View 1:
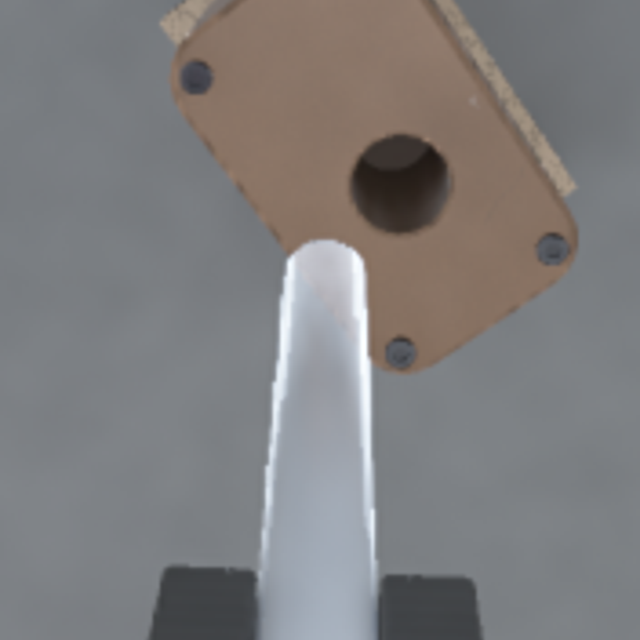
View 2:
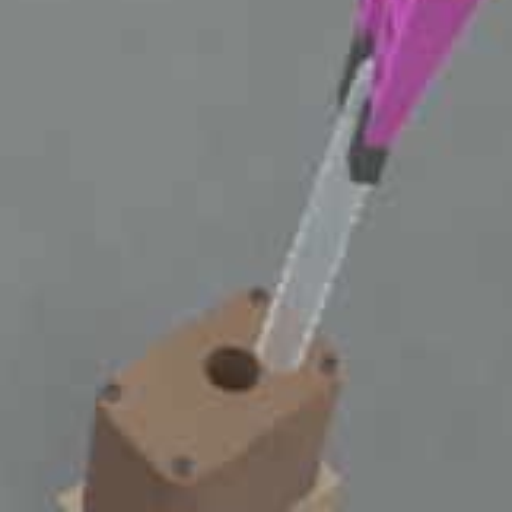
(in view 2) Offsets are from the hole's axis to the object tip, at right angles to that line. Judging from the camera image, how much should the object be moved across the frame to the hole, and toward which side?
11.5 mm toward the left
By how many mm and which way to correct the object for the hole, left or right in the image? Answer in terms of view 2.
11.5 mm left
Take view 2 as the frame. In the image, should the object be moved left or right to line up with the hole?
Left
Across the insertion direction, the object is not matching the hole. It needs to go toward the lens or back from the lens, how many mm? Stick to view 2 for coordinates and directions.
Back from the lens, 8.8 mm.
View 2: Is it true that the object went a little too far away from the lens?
No
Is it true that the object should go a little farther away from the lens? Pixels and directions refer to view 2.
Yes
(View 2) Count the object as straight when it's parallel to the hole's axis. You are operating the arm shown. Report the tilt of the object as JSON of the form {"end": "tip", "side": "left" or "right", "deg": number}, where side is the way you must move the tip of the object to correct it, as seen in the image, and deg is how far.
{"end": "tip", "side": "right", "deg": 6}
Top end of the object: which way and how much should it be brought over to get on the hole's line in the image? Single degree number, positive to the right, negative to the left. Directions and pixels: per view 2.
-6°
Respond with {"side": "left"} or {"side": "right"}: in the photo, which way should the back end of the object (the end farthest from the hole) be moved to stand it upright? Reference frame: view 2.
{"side": "left"}
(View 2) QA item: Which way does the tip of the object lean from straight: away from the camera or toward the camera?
The tip leans 2° toward the camera.
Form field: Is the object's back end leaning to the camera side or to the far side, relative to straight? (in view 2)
The back end leans 2° to the far side.
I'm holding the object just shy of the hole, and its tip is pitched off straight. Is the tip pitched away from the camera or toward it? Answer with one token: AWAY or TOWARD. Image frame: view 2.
TOWARD
